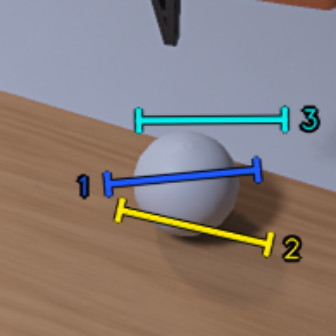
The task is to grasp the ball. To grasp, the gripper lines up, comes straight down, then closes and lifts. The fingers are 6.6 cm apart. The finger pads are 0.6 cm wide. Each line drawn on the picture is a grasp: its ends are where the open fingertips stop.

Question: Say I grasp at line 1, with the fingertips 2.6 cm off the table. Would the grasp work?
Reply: Yes
